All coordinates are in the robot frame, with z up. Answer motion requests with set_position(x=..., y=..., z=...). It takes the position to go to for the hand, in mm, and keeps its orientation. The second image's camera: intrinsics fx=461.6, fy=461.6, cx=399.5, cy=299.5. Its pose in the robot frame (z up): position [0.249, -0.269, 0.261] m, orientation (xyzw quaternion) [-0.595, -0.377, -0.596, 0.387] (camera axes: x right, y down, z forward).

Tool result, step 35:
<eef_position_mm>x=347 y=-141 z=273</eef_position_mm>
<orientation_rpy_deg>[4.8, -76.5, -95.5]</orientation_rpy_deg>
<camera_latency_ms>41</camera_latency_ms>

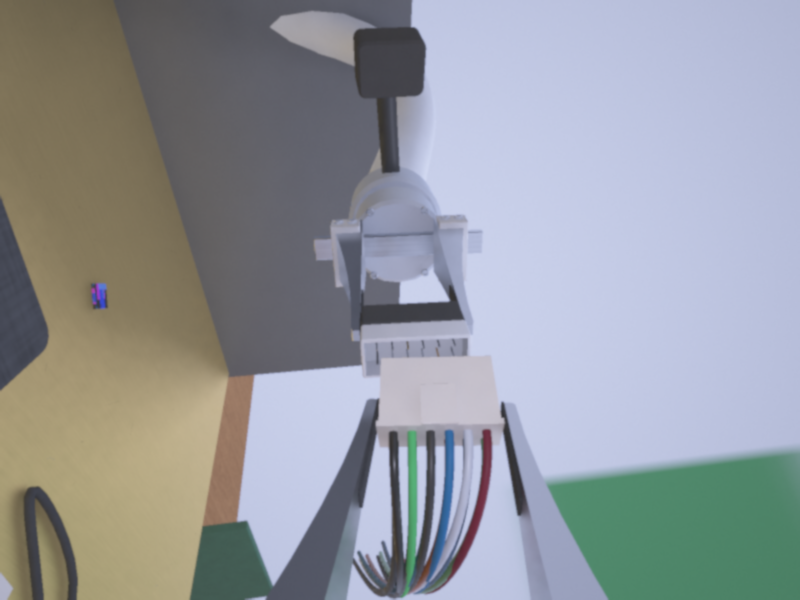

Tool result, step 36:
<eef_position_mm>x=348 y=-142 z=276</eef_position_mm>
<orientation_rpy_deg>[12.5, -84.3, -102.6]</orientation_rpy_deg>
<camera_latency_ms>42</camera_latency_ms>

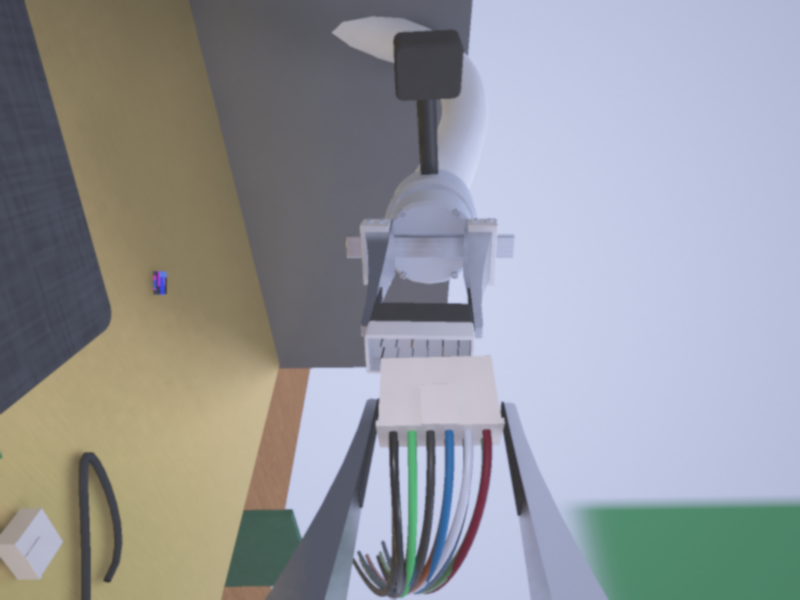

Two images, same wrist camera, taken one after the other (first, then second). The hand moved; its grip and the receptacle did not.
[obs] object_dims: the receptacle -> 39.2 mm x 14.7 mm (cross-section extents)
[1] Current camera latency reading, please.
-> 42 ms
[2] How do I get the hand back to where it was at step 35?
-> set_position(x=347, y=-141, z=273)
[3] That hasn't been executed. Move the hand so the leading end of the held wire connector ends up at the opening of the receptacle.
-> set_position(x=348, y=-133, z=270)
